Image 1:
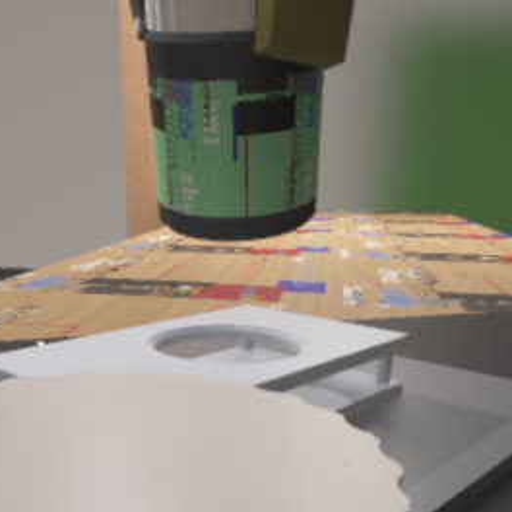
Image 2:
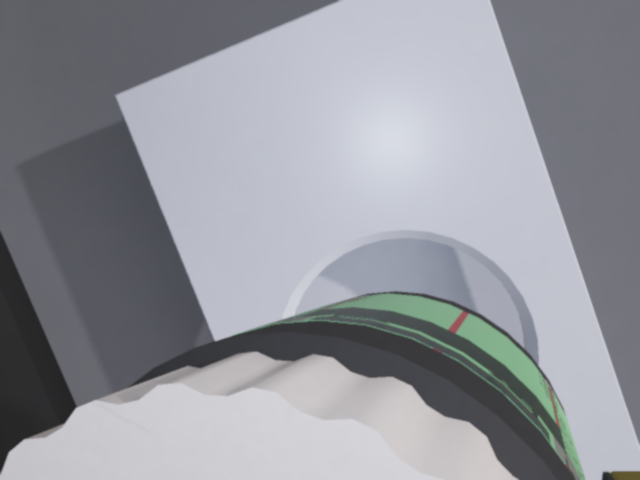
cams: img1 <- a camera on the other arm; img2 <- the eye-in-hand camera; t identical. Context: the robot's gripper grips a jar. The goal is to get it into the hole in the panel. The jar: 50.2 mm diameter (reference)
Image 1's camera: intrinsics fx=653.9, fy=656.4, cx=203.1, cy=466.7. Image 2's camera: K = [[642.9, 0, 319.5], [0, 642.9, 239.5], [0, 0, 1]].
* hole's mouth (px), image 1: (228, 341)
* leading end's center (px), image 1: (237, 217)
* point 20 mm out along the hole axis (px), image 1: (230, 282)
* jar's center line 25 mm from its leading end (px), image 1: (235, 131)
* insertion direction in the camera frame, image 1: [-0.01, 0.91, 0.41]
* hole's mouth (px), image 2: (404, 358)
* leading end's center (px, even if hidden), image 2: (401, 452)
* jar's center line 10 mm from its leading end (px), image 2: (389, 475)
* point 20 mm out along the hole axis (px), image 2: (407, 394)
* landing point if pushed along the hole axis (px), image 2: (398, 363)
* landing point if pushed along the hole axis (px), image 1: (233, 342)

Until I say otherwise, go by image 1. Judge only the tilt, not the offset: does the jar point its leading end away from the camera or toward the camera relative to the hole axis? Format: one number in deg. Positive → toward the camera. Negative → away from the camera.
-14

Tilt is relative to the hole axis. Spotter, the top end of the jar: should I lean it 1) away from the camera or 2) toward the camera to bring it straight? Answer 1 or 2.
1

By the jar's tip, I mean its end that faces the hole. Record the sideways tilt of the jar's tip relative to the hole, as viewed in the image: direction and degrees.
Right, 3°

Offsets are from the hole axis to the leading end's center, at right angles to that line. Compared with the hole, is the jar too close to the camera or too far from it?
Too close
